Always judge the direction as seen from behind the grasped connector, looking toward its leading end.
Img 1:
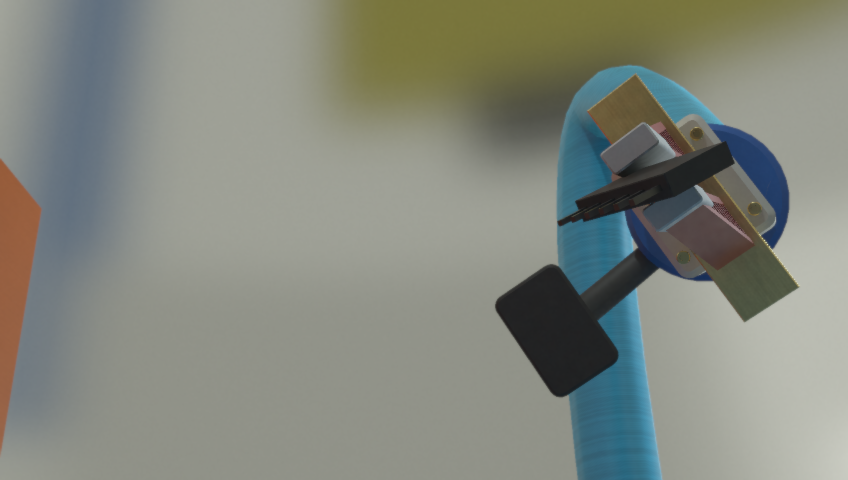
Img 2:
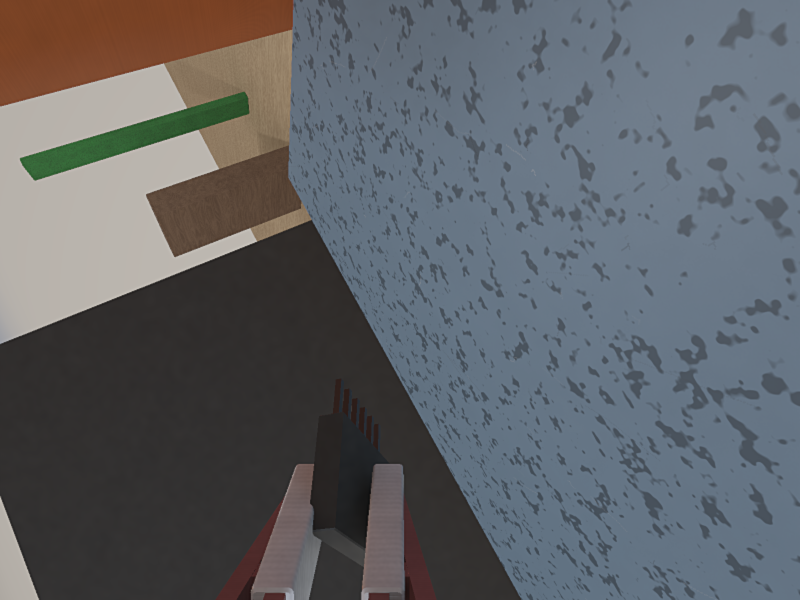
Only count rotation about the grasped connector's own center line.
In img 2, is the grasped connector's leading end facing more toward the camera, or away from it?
Away

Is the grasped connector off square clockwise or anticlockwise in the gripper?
Anticlockwise
